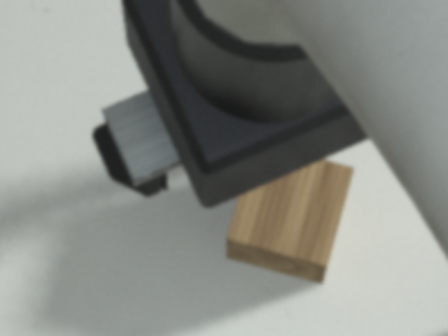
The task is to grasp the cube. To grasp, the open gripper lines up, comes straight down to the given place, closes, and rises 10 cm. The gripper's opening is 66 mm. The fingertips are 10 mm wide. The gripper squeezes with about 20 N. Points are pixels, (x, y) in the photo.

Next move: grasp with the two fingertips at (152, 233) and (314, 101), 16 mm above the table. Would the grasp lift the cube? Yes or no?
No
